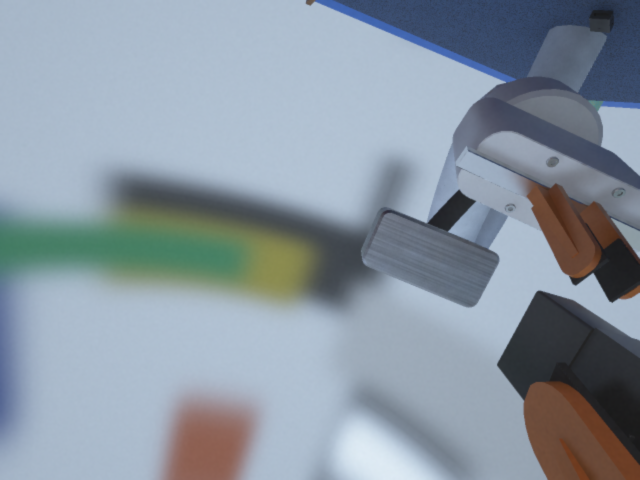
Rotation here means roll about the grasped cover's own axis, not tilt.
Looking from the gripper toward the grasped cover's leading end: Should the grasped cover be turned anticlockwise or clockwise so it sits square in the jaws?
Anticlockwise

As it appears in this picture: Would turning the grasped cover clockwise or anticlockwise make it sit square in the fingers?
Anticlockwise

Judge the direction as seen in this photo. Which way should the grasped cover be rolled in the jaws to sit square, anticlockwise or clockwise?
Anticlockwise
